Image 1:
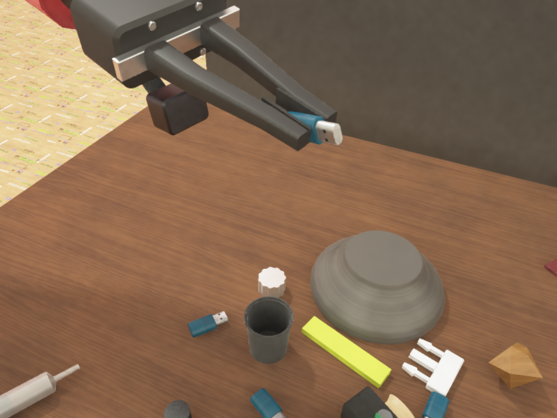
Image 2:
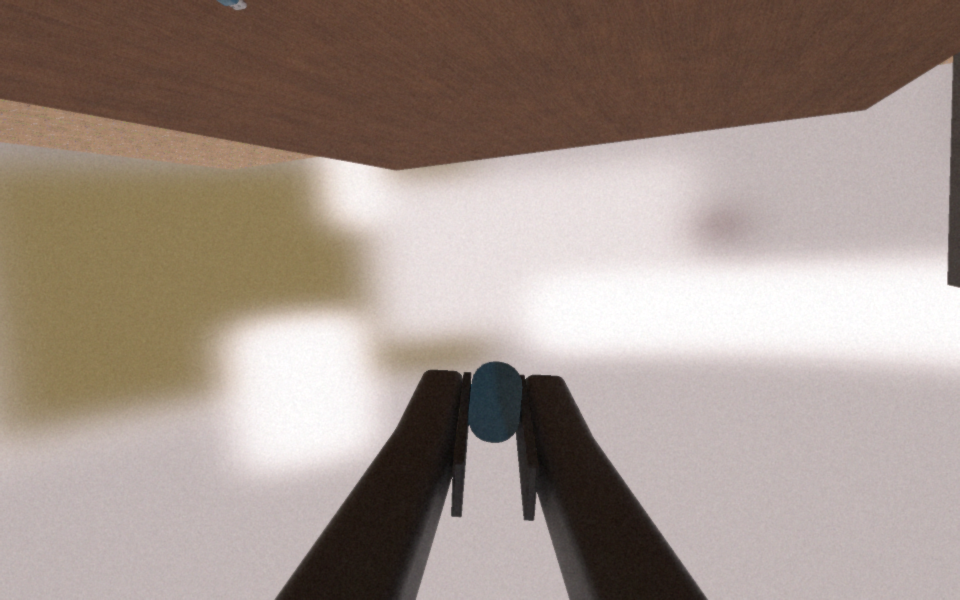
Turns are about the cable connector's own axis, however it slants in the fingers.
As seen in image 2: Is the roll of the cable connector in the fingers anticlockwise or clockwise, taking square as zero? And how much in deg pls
3 deg clockwise
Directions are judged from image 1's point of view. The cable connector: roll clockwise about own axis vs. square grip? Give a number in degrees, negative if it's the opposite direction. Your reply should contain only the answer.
-3
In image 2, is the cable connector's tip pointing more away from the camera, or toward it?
away
